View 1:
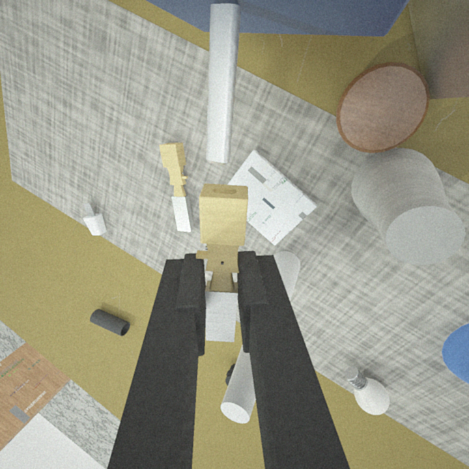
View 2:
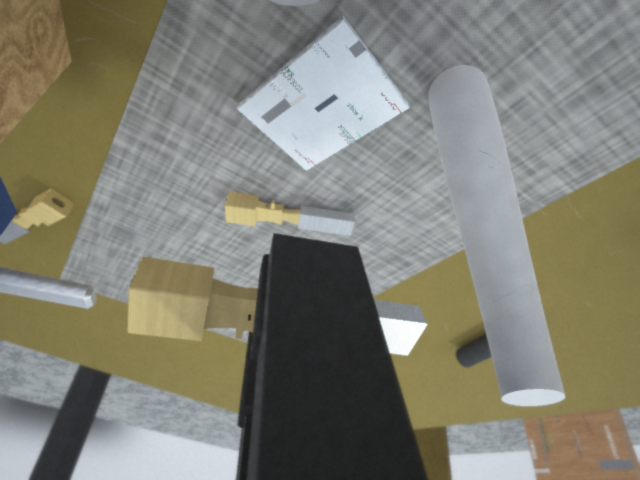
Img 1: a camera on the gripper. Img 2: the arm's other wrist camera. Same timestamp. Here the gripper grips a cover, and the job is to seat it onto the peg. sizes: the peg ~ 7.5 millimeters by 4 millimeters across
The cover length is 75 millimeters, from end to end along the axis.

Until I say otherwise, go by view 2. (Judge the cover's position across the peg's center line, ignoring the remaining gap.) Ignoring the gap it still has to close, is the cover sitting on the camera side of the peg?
Yes
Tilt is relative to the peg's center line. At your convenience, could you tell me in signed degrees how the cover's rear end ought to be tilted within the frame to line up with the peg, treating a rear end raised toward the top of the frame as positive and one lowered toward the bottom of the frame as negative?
-4°
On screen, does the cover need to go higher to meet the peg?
No
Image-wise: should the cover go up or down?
Down
